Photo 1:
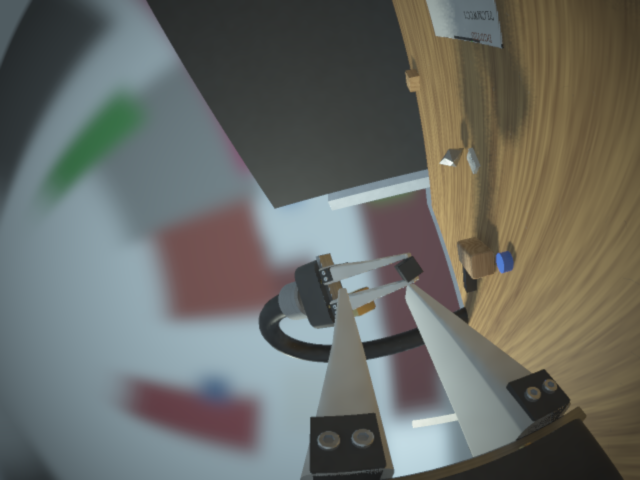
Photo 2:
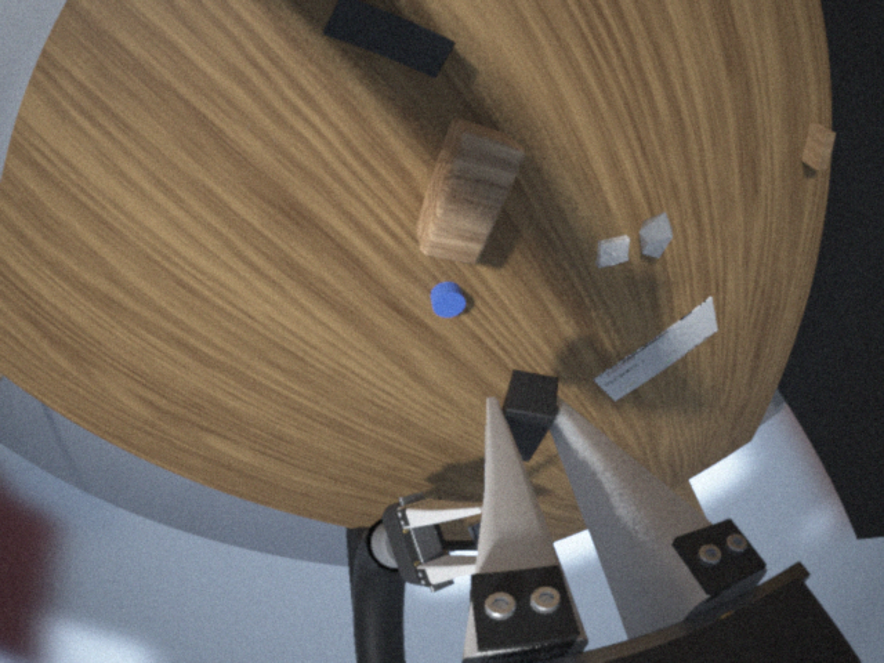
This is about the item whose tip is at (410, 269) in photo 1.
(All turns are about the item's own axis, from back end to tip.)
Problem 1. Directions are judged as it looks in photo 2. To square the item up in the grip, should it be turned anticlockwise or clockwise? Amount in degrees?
Anticlockwise, 15 deg
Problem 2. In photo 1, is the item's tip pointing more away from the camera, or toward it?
Toward
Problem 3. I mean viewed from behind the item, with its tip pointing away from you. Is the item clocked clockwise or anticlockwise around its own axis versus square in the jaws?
Clockwise
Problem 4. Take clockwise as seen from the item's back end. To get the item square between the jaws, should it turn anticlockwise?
Yes
